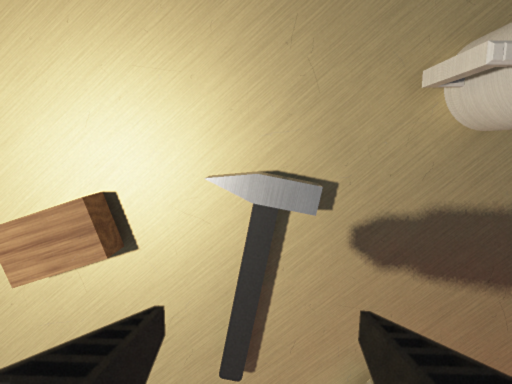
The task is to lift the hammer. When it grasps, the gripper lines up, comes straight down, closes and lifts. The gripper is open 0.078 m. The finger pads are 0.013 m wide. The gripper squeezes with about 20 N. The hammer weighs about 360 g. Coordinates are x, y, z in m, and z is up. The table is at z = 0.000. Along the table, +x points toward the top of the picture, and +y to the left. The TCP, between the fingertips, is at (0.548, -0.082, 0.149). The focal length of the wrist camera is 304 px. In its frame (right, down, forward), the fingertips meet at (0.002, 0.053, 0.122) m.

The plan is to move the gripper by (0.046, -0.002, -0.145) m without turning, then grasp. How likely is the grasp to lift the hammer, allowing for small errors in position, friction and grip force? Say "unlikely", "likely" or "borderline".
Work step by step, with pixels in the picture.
Open fingertips: (219, 173) and (311, 174)
Their height above the table: 0.004 m
Way in: a finger hits the hammer at (211, 177).
Answer: unlikely

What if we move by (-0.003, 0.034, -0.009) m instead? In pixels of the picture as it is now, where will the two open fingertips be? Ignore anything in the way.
(96, 313) and (274, 318)

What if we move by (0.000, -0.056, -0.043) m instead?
(293, 276) and (439, 279)

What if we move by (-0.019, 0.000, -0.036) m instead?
(188, 315) and (335, 319)

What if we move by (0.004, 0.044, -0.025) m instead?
(92, 281) and (251, 285)

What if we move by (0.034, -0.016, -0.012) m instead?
(207, 232) and (393, 235)

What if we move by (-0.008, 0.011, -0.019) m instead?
(155, 311) and (321, 316)
